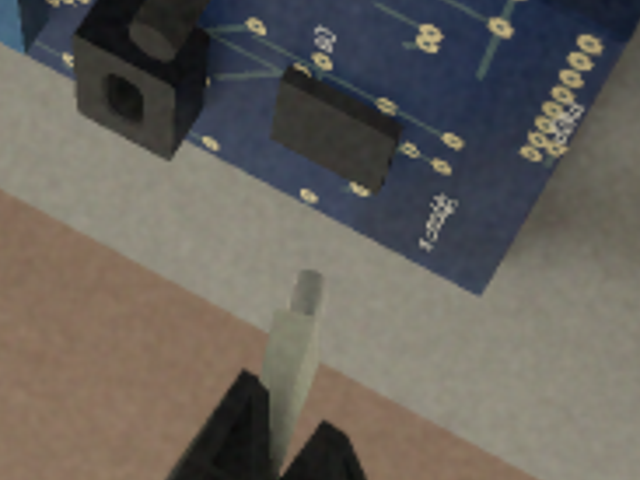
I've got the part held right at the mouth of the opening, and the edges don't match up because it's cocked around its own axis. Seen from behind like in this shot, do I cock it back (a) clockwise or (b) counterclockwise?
a

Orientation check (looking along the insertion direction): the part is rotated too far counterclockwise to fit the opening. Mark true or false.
True

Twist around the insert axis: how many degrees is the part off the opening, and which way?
10°, counterclockwise

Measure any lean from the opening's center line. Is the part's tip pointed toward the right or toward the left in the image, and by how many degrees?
Toward the left, 12°

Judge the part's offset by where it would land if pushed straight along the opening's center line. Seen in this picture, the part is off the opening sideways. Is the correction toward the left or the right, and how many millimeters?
Toward the left, 23.0 mm

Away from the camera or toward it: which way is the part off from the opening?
away
